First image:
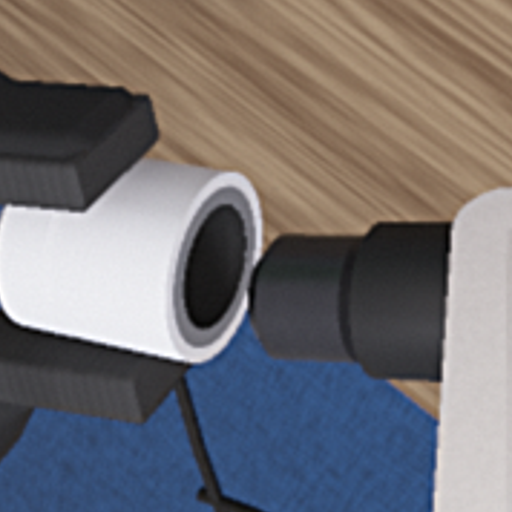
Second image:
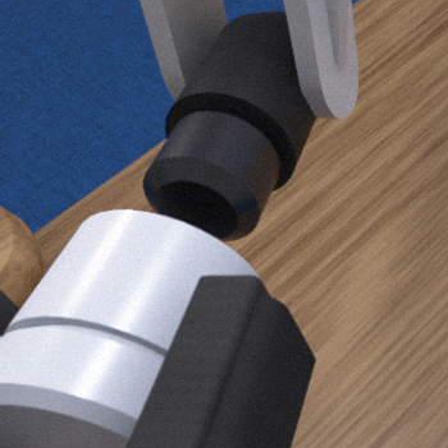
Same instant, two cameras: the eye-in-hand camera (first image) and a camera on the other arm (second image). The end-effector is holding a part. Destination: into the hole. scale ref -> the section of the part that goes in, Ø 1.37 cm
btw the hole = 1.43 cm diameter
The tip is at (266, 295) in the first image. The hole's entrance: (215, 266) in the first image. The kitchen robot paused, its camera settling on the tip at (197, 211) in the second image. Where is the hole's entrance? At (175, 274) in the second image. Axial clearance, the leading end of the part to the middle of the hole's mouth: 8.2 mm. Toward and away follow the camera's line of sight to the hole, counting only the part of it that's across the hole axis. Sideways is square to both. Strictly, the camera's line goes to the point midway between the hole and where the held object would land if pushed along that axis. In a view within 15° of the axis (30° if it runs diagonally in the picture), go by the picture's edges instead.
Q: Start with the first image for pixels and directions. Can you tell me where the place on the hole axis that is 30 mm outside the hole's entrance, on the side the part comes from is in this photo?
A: (453, 313)

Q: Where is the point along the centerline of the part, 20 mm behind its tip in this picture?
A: (431, 300)

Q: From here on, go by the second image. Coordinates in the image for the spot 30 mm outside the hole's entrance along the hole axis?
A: (265, 119)

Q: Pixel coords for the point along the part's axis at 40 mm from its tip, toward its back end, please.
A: (281, 52)

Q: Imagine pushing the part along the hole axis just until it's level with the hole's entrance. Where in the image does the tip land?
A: (168, 259)

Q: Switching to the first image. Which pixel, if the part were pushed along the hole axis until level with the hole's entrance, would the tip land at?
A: (204, 282)

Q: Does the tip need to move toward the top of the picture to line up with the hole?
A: yes

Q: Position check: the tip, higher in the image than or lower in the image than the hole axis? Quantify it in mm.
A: lower, 2.0 mm

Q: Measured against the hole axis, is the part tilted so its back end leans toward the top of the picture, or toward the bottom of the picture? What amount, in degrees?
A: up, 8.3°

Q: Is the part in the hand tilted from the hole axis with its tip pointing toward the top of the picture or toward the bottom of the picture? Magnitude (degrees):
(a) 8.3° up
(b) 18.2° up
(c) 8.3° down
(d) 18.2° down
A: c

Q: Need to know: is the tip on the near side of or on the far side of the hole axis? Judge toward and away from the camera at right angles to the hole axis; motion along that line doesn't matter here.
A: near side

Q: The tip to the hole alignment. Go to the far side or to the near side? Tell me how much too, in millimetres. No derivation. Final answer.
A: far side, 1.8 mm

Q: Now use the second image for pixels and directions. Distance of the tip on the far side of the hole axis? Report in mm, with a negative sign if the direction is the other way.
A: -2.3

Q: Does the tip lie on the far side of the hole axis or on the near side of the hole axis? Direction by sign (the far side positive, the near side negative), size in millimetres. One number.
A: -2.3

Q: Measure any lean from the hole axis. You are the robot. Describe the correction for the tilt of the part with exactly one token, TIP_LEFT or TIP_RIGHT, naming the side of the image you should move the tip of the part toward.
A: TIP_LEFT
